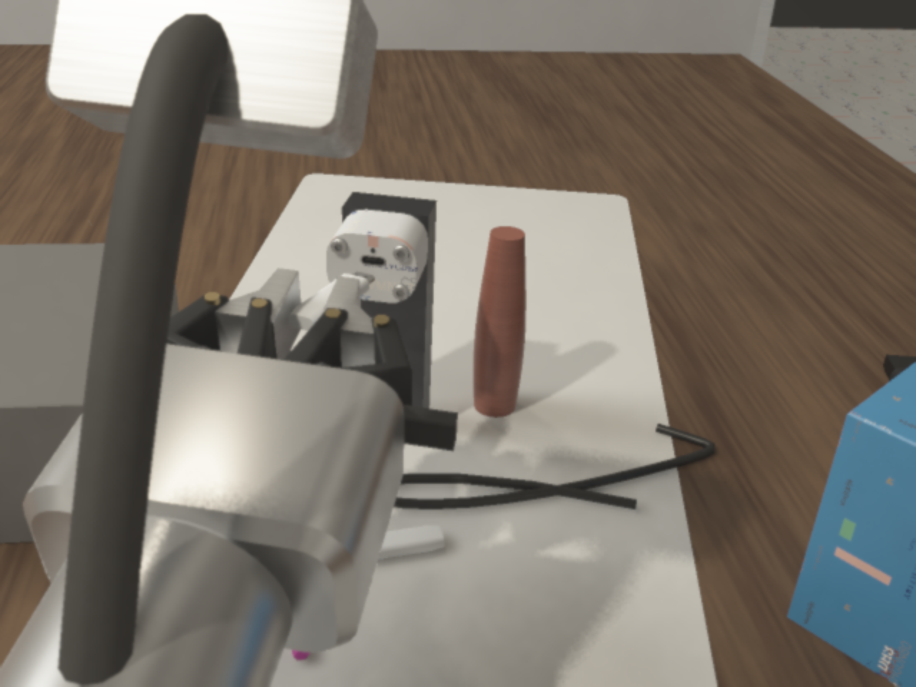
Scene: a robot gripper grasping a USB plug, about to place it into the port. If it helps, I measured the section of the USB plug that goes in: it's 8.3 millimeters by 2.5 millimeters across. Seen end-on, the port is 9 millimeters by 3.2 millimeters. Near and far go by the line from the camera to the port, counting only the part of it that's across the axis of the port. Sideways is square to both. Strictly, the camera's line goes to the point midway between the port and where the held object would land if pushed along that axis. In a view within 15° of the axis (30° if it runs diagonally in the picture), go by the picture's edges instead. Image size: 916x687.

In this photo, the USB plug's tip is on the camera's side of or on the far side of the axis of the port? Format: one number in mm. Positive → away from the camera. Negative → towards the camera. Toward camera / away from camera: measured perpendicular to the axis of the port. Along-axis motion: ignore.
-3.2
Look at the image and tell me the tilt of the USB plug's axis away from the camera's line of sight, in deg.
34
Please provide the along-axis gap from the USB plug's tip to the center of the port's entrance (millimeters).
18.6
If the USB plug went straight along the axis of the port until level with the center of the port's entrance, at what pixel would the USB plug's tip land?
(377, 254)
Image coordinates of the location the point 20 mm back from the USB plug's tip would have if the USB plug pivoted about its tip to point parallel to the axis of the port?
(350, 301)
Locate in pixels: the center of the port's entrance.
(373, 260)
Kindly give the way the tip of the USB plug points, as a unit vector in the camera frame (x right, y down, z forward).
[0.38, -0.38, 0.84]
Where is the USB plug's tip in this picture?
(365, 276)
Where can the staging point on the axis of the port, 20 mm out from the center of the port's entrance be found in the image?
(359, 284)
